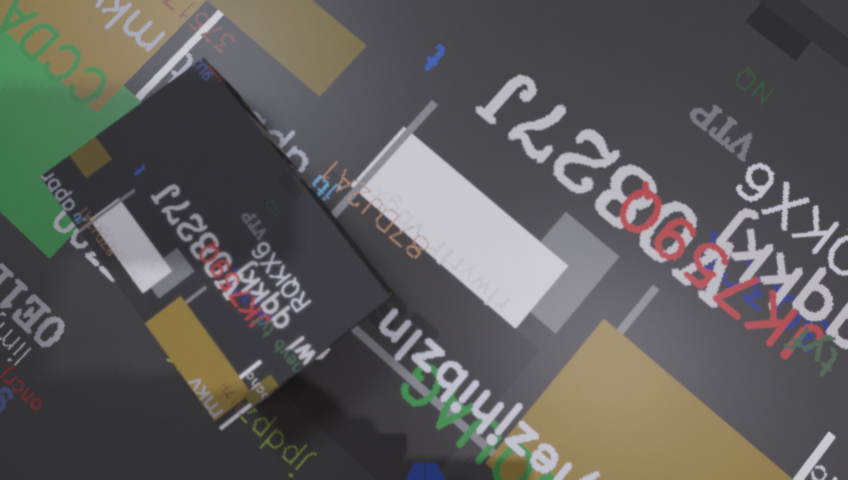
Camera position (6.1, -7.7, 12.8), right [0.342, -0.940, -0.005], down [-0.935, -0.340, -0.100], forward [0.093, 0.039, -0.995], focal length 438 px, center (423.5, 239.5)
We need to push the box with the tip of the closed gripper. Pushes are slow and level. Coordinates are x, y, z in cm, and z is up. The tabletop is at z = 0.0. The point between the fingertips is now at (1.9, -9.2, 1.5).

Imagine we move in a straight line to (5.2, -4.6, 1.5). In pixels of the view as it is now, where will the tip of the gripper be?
(302, 275)

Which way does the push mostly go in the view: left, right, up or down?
up

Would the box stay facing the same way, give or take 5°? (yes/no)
no
